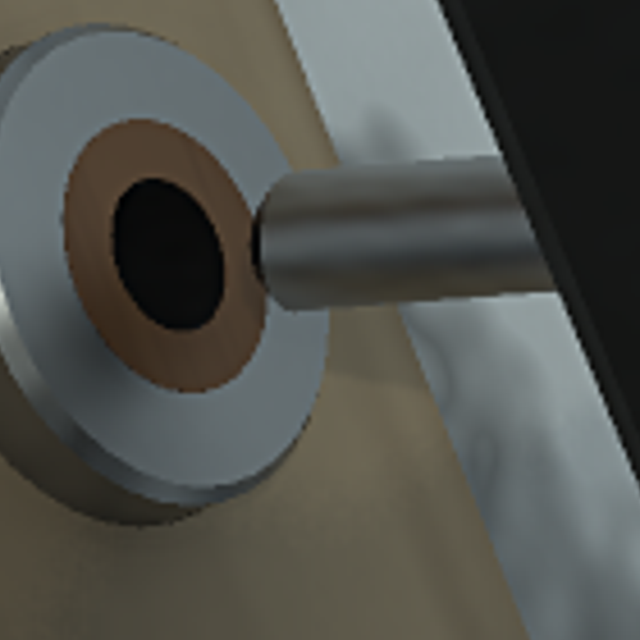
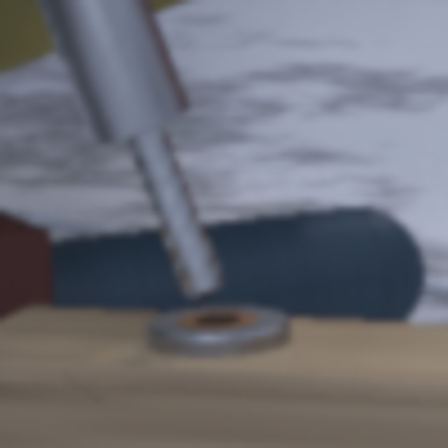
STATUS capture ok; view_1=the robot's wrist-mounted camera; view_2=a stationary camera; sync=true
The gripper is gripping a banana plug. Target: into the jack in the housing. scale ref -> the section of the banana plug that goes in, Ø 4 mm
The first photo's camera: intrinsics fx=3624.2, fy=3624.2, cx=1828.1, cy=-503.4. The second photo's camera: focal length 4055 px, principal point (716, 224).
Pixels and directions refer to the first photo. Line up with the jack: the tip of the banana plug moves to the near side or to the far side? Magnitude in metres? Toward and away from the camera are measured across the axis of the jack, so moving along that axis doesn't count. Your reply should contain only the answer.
0.001 m to the near side
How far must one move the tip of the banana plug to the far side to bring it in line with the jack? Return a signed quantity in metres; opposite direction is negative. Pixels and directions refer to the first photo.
-0.001
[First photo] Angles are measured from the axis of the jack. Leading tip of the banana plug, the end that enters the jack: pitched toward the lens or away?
Toward the lens
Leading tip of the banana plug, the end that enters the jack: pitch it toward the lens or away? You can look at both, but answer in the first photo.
Away
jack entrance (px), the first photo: (168, 255)
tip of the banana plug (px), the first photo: (273, 242)
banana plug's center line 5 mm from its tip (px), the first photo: (443, 229)
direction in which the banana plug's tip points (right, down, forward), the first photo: [-1.00, 0.09, 0.05]
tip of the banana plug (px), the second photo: (207, 292)
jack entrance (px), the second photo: (217, 320)
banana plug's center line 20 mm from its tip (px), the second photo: (134, 105)
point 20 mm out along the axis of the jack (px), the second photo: (210, 121)
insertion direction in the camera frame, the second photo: [0.01, 0.98, 0.19]
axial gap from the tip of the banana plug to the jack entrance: 0.003 m
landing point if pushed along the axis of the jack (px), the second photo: (208, 321)
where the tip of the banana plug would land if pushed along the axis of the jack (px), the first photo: (189, 276)
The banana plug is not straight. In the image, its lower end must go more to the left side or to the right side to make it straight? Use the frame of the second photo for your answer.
left
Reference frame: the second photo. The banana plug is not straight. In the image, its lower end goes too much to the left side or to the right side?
right
